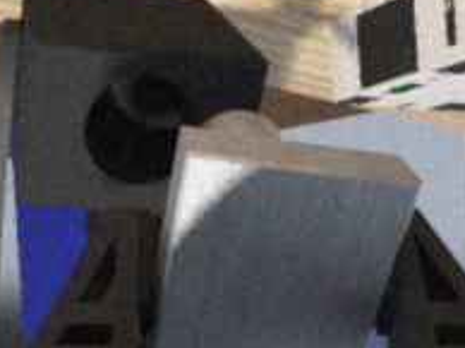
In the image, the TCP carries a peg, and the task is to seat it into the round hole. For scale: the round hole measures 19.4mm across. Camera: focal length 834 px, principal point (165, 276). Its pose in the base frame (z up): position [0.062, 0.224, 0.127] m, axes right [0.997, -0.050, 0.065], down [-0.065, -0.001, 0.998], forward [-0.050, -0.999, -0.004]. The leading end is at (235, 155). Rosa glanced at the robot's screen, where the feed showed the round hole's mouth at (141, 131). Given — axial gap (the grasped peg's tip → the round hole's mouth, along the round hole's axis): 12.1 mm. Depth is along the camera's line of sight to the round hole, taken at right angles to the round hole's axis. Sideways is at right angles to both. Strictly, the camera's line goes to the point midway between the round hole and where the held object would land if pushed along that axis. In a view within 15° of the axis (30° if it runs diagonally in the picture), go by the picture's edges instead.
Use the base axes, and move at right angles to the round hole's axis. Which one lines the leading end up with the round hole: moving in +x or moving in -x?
-x
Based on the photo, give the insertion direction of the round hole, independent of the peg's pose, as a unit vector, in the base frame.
[-0.17, -0.85, -0.50]
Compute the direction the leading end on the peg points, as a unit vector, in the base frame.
[-0.08, -0.86, -0.50]
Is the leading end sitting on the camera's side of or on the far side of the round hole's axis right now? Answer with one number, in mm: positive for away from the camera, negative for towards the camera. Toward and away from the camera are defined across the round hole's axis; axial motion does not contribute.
6.3
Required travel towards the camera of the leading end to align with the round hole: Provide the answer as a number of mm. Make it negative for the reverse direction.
6.3
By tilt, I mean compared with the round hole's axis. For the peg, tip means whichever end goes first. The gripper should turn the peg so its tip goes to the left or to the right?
So the tip goes to the left.
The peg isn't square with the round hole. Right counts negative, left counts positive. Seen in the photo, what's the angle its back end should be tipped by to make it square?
-5°
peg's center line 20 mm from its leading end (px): (255, 208)
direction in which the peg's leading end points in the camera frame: [-0.07, -0.49, 0.87]
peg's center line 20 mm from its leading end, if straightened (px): (268, 207)
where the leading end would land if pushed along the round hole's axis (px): (218, 129)
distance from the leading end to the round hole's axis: 13.4 mm
